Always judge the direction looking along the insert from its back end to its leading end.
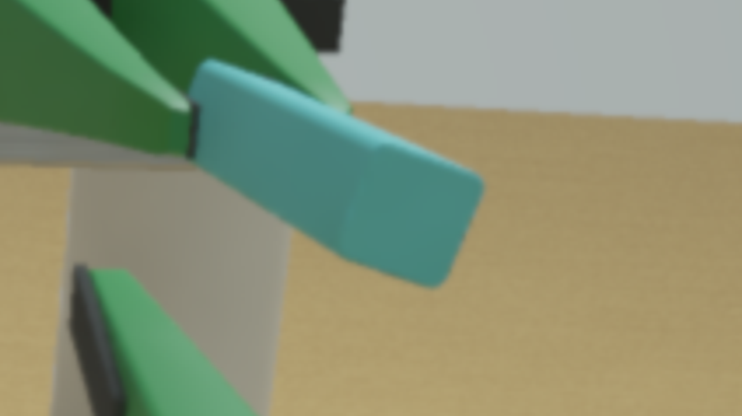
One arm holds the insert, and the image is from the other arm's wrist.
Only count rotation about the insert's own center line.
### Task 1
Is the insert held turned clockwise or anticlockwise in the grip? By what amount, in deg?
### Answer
anticlockwise, 17°
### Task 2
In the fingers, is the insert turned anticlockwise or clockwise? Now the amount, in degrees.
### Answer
anticlockwise, 17°
